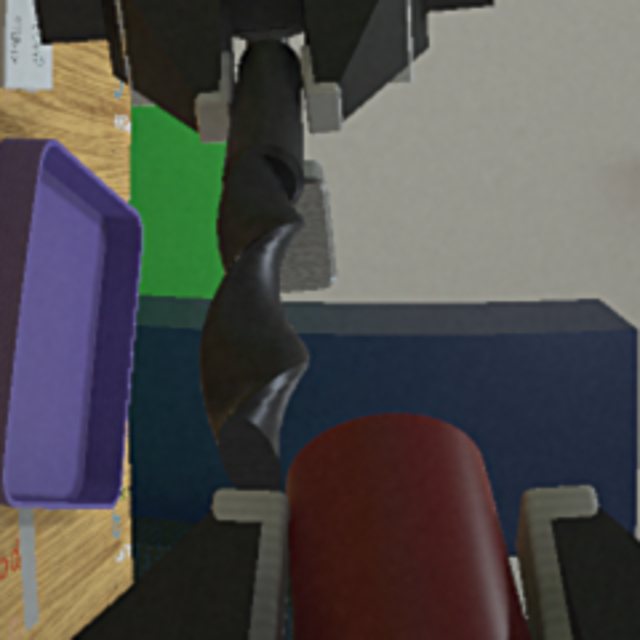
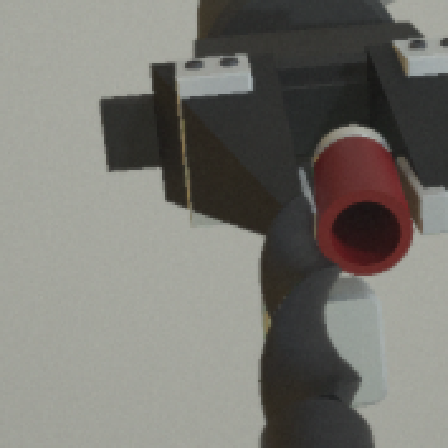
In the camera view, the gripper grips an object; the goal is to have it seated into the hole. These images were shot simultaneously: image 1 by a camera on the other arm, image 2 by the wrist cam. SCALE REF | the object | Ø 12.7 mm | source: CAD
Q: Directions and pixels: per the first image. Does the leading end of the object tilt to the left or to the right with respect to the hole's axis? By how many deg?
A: left, 1 degree
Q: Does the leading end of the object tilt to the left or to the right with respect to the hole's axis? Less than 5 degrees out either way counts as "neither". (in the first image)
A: neither
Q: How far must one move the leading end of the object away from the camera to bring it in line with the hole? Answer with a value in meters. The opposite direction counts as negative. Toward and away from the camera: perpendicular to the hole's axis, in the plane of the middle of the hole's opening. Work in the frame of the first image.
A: -0.0067
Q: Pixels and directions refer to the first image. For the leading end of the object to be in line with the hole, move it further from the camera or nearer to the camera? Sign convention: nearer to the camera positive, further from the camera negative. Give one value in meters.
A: 0.0067
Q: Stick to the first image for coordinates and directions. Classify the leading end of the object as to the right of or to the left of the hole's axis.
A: left
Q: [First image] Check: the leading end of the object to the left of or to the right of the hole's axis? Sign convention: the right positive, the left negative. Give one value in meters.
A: -0.0124
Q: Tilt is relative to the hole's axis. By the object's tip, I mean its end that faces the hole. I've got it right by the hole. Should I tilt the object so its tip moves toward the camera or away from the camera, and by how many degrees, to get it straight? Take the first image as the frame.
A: Tip away from the camera, 2°
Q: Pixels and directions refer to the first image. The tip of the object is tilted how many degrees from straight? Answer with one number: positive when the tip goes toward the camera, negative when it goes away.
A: +2°
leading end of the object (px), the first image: x=250, y=461
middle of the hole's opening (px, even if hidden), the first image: x=385, y=483
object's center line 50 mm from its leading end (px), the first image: x=261, y=222
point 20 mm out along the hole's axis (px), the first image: x=365, y=348
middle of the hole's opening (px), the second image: x=365, y=233
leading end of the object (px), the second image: x=296, y=228
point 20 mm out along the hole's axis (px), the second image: x=375, y=285
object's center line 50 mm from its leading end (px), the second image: x=310, y=384
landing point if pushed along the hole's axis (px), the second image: x=295, y=203
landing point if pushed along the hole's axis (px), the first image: x=250, y=540
